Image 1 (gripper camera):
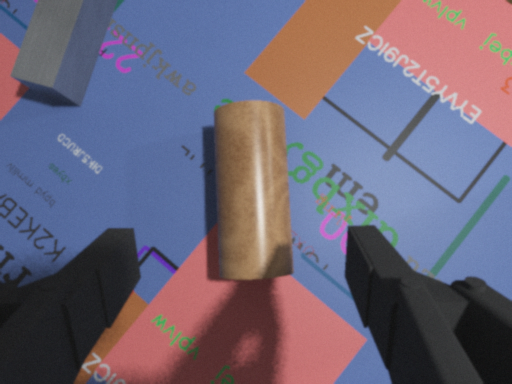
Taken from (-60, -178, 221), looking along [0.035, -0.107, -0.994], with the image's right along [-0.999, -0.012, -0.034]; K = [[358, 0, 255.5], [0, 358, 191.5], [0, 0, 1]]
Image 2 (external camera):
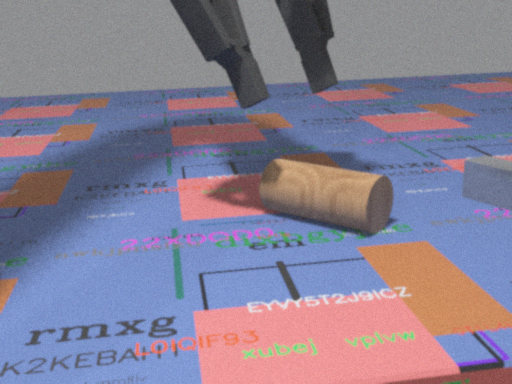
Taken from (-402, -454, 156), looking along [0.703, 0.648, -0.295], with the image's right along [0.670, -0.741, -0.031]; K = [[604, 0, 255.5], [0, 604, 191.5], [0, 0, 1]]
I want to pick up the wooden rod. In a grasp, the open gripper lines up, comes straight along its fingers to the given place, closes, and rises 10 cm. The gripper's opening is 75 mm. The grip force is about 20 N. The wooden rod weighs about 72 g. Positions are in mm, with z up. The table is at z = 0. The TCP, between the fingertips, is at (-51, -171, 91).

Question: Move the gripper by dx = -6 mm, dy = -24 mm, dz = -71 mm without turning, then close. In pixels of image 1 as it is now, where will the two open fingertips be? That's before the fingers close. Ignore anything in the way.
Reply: (195, 202) and (328, 201)

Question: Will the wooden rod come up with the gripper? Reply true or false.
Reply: true
